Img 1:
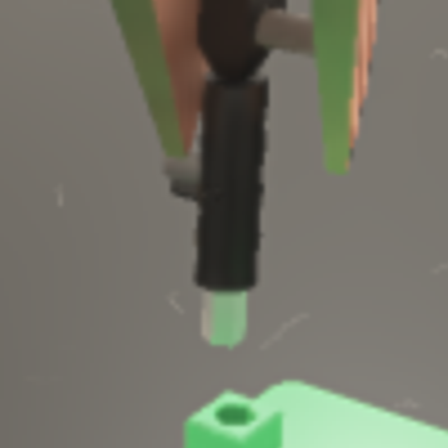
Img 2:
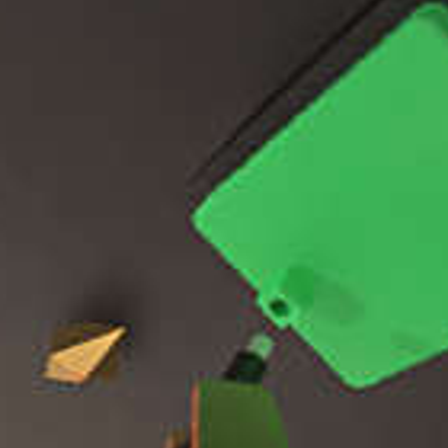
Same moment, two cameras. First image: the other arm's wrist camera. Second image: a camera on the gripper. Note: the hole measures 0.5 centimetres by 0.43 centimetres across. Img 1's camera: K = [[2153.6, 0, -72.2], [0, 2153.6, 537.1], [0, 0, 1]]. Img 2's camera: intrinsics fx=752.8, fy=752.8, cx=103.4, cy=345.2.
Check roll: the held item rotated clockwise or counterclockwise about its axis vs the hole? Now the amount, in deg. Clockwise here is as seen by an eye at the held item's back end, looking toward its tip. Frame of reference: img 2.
Unclear from this view: probably between 26° clockwise and 8° counterclockwise. A closer look or another angle would help.
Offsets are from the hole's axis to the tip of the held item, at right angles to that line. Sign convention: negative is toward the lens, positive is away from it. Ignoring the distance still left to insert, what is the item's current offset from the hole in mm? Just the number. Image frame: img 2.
2
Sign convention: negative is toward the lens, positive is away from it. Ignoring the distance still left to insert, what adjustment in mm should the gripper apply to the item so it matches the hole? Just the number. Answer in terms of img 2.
-2
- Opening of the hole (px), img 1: (234, 414)
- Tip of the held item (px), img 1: (223, 337)
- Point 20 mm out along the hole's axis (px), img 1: (243, 249)
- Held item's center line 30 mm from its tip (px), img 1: (236, 72)
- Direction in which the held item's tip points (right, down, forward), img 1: [0.03, 0.84, 0.55]
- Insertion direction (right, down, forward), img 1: [0.03, 0.84, 0.55]
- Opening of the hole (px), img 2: (279, 308)
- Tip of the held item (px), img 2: (263, 342)
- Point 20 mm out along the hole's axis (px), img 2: (243, 366)
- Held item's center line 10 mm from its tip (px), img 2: (245, 372)
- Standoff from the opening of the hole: 10 mm
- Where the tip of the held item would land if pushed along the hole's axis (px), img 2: (280, 315)
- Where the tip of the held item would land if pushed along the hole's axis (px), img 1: (219, 415)
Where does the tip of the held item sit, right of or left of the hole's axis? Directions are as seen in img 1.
Left
